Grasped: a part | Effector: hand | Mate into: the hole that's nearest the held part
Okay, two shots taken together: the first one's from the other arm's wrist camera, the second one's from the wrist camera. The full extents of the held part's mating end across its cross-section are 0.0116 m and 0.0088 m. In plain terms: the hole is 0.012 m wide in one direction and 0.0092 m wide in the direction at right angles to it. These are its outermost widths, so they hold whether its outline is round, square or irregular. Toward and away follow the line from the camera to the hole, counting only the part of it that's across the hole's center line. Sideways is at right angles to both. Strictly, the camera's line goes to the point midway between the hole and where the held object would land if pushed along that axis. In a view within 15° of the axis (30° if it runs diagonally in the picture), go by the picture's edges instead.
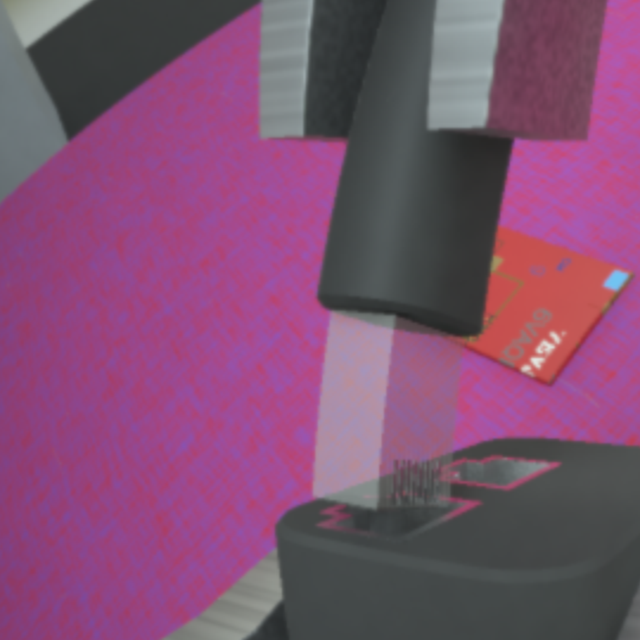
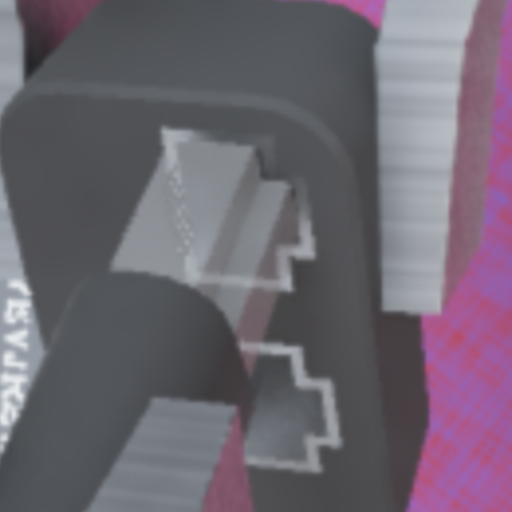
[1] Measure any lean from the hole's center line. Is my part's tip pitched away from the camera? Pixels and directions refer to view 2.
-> No.

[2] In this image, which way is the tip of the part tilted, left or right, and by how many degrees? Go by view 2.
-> Left, 5 degrees

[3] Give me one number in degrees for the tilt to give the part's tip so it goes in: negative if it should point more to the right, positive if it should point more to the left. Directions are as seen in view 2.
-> -5°

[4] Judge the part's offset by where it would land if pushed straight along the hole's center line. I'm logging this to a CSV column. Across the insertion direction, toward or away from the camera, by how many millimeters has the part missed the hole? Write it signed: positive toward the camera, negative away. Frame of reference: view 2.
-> 2.0

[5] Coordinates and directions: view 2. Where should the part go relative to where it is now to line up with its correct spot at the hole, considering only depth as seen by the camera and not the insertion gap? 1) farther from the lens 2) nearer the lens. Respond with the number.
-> 1

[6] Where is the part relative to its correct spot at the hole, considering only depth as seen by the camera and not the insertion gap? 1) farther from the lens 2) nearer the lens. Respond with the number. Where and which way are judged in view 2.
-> 2
